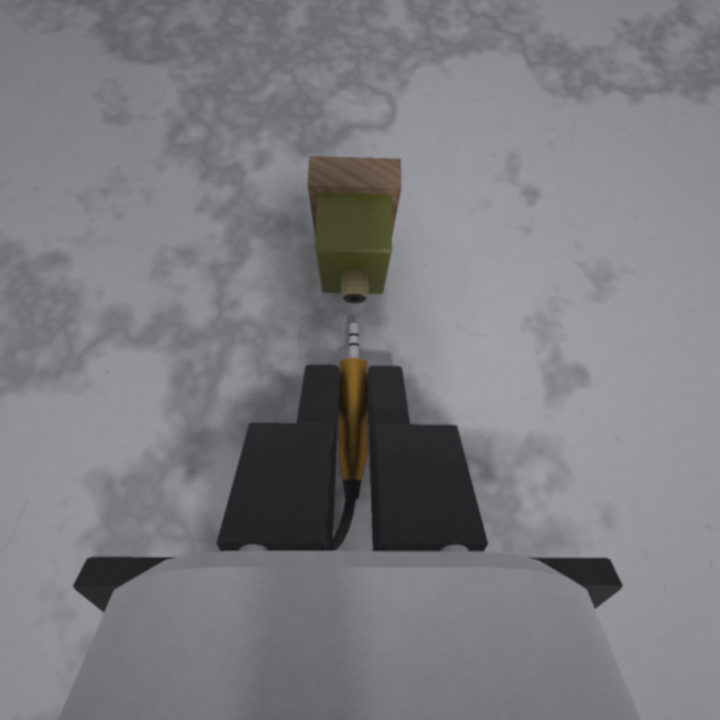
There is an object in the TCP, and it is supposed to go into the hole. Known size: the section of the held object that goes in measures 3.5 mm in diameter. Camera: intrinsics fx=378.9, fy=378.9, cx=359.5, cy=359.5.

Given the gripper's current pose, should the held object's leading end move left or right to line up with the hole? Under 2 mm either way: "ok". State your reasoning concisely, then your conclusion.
Tip at (354, 323), hole at (354, 298)
Gap along the axis ≈ 7.5 mm
Pushed straight in, it lands at (354, 303)
Its miss has a component of 0.1 px left
Scale that way ≈ 2.84 px/mm
Offset = 0.1 / 2.84 = 0.0 mm
=> ok
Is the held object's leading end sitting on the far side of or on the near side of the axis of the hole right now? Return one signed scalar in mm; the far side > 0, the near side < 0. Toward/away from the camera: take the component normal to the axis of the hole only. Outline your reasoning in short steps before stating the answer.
Tip at (354, 323), hole at (354, 298)
Gap along the axis ≈ 7.5 mm
Pushed straight in, it lands at (354, 303)
Its miss has a component of 4.9 px to the far side
Scale that way ≈ 1.17 px/mm
Offset = 4.9 / 1.17 = 4.2 mm
=> +4.2
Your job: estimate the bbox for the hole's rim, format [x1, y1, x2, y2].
[349, 296, 359, 300]
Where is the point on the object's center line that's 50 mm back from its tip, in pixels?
(352, 471)
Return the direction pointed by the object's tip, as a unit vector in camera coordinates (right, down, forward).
[0.01, -0.97, 0.26]
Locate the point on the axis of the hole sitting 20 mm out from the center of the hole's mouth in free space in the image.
(353, 354)
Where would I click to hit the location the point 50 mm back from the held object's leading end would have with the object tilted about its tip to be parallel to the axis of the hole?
(352, 471)
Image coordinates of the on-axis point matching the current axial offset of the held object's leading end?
(354, 318)
